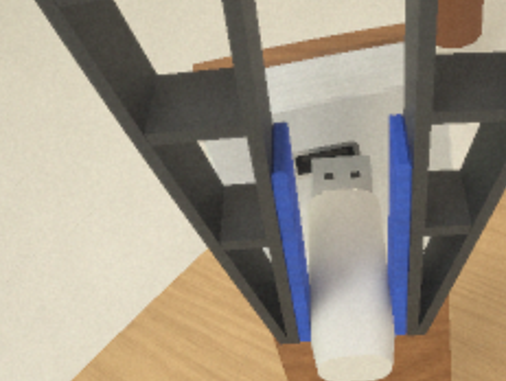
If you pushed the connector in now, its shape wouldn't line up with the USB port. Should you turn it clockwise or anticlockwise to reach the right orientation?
Turn it anticlockwise.
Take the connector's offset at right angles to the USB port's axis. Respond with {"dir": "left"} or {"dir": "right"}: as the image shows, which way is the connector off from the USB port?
{"dir": "right"}
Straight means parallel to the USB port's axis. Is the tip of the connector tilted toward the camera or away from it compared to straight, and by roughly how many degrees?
Toward the camera, 6.6°
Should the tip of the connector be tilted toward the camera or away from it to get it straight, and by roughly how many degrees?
Away from the camera, 6.6°
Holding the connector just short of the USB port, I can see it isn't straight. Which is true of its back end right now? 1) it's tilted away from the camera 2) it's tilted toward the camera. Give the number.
1
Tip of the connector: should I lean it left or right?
Left.
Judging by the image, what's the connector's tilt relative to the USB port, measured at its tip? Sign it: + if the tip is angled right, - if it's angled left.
6.8°
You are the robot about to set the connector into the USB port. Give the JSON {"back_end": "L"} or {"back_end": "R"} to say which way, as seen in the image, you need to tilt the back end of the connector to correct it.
{"back_end": "R"}
